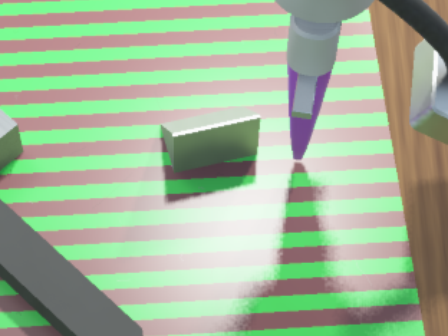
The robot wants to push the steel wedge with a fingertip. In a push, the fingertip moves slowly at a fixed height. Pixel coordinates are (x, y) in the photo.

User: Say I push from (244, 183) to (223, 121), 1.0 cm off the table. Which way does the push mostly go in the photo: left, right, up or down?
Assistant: up

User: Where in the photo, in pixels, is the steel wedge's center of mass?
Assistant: (211, 134)

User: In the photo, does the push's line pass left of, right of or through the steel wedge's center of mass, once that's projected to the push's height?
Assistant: Right of it

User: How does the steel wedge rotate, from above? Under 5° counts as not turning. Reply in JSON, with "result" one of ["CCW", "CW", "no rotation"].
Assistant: {"result": "CCW"}
